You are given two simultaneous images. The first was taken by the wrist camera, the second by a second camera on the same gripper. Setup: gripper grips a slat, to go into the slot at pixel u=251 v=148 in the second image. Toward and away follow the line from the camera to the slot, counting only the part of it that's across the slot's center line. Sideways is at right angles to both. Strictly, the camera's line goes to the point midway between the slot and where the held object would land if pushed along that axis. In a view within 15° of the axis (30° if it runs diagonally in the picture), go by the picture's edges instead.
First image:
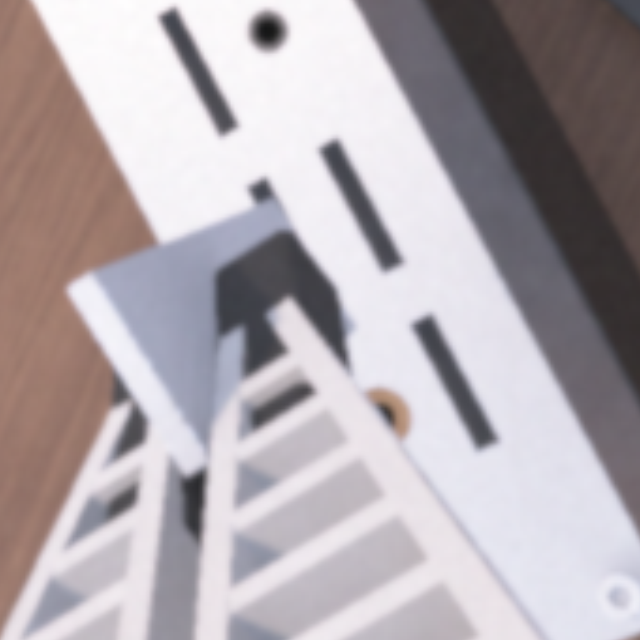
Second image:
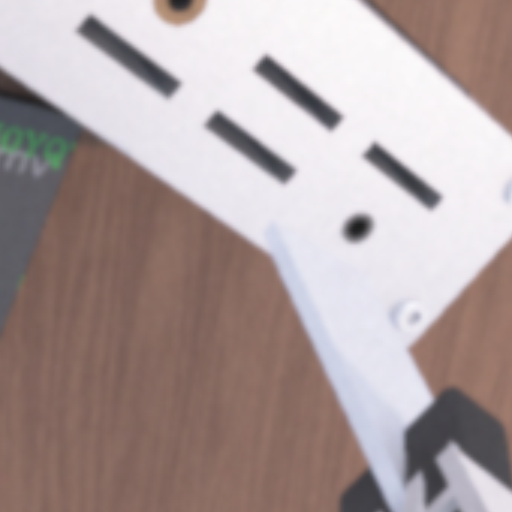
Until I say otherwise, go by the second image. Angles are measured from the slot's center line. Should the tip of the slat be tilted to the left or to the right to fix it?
The tip should be tilted to the left.
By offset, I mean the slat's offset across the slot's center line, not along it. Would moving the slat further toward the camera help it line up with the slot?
No
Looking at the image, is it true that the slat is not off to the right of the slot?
Yes
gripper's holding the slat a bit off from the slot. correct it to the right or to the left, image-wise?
to the right
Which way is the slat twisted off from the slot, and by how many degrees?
Counterclockwise, 5°
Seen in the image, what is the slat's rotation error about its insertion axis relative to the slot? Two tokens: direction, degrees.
anticlockwise 5
